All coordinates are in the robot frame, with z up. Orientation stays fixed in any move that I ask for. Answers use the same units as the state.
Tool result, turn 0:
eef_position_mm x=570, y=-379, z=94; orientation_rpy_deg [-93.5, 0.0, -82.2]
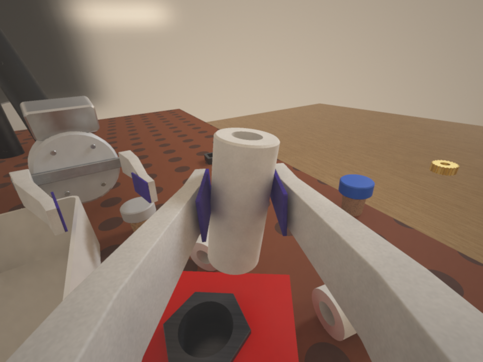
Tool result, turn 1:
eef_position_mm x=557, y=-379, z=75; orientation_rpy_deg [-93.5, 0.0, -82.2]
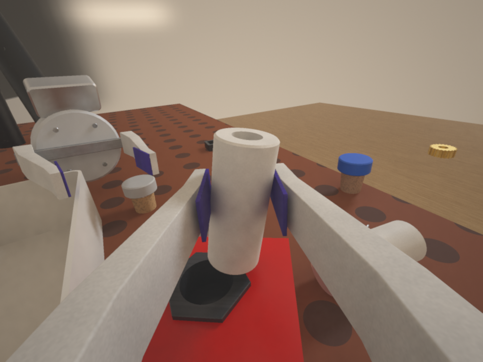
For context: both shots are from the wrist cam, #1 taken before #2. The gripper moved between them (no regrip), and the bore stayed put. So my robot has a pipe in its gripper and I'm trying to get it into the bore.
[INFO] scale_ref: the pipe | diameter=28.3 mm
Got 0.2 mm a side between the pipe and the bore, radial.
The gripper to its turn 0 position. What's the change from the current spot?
x=13, y=0, z=19
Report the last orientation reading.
[-93.5, 0.0, -82.2]
